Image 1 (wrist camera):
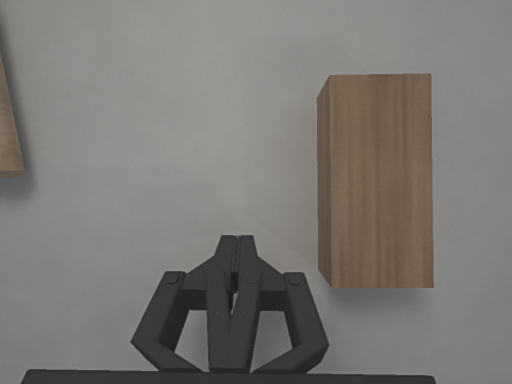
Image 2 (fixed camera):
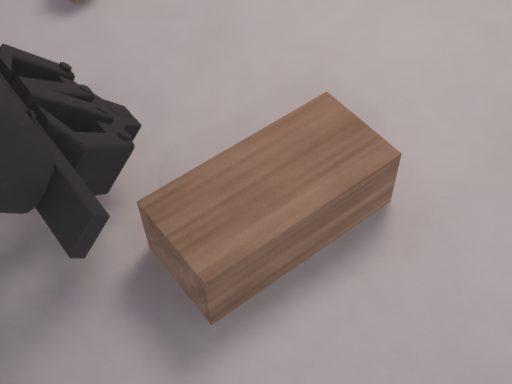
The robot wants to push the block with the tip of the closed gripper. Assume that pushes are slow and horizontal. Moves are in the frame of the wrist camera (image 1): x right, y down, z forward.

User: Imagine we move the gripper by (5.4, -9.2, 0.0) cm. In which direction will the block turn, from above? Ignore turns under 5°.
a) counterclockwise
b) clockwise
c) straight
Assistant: b

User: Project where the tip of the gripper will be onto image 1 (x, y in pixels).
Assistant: (366, 29)

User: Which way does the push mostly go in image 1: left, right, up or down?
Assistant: up

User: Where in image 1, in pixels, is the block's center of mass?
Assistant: (368, 182)

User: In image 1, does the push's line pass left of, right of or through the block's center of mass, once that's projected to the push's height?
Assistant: Left of it

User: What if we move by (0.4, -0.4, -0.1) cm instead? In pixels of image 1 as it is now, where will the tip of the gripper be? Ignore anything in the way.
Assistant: (248, 237)

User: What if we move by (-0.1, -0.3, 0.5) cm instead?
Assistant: (237, 238)

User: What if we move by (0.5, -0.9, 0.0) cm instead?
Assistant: (250, 227)

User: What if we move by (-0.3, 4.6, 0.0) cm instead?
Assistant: (230, 356)
